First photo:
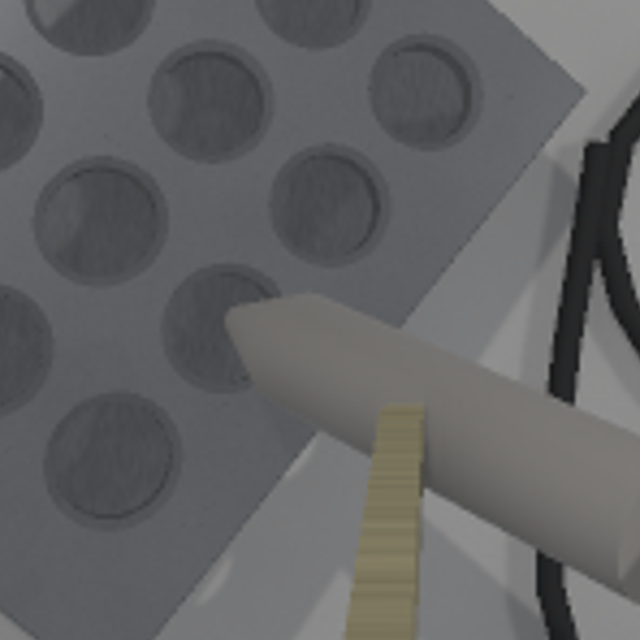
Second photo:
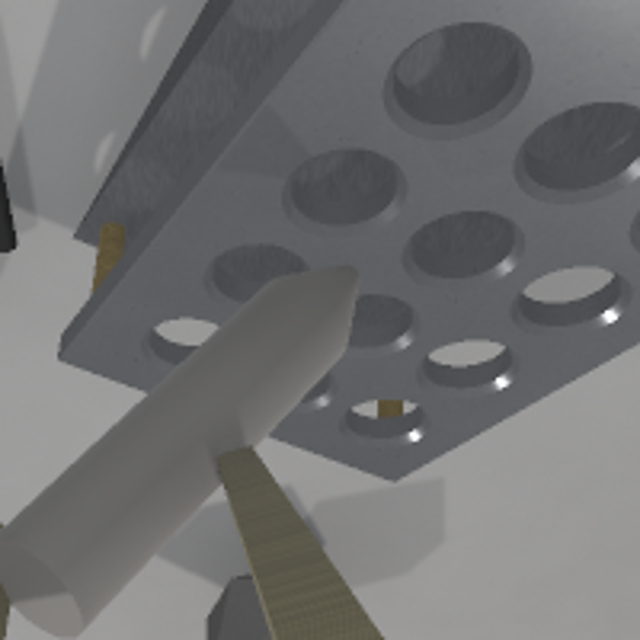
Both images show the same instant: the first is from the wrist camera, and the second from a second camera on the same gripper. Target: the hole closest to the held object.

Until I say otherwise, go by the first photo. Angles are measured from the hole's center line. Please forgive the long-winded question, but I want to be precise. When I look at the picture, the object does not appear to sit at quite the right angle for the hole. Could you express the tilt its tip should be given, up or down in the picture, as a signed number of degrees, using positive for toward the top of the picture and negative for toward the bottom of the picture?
-17°
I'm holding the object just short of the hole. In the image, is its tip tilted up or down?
Up
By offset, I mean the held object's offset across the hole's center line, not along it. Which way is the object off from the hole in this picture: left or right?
left
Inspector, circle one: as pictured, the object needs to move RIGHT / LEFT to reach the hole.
Right
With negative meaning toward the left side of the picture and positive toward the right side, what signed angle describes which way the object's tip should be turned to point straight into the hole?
+28°
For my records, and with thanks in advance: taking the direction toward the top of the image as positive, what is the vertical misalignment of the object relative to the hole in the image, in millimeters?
+0.9 mm
